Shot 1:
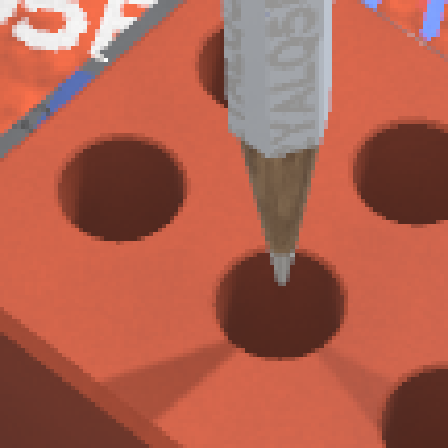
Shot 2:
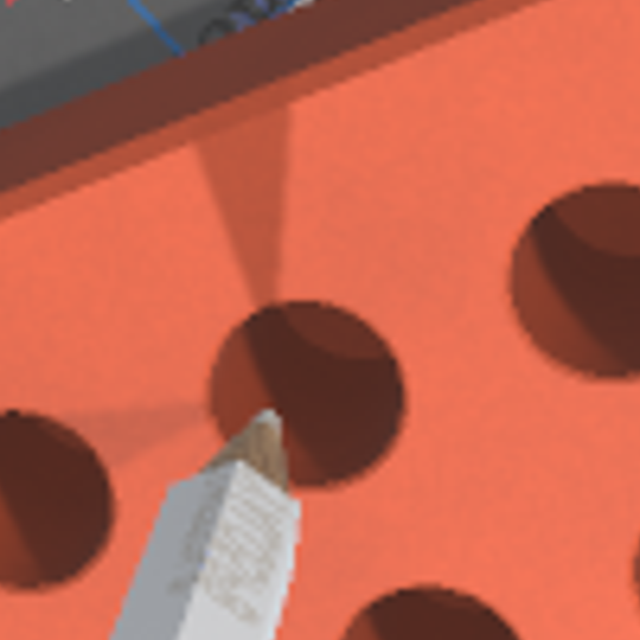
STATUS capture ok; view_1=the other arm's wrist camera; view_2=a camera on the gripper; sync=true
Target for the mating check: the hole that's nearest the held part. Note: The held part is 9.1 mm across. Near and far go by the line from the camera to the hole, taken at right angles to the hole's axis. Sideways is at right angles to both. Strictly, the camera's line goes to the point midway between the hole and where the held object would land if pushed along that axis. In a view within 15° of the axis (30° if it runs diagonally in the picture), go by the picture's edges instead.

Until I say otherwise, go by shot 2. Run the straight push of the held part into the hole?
Not yet. Swing the held part's back end 2 degrees left, pivoting on its leading end. Move the held part 1.6 mm right. Then slide it straight in.
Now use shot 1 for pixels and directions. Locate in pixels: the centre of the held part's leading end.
(282, 281)
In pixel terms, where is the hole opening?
(279, 302)
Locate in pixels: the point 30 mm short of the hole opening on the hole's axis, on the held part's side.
(276, 76)
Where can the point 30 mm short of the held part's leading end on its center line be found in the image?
(278, 28)
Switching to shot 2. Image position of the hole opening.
(304, 396)
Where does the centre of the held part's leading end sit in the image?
(269, 414)
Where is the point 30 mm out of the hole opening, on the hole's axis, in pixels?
(232, 554)
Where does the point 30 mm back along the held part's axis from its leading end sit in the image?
(211, 588)
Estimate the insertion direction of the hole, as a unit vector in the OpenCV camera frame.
[0.26, -0.33, 0.91]
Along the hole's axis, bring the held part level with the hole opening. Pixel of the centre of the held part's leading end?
(281, 389)
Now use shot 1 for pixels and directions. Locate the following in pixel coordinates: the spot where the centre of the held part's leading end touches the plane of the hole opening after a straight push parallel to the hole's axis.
(282, 315)
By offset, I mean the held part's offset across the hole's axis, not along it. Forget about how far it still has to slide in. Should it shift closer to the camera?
No
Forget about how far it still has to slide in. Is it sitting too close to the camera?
Yes
